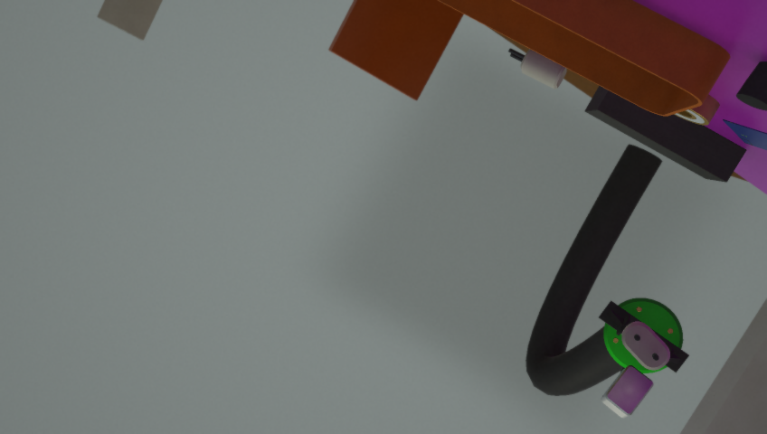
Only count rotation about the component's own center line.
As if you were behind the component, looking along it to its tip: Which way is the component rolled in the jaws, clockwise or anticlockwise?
anticlockwise
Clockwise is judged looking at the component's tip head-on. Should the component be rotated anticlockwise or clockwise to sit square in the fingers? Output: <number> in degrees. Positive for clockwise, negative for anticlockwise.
-12
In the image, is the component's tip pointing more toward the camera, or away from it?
toward
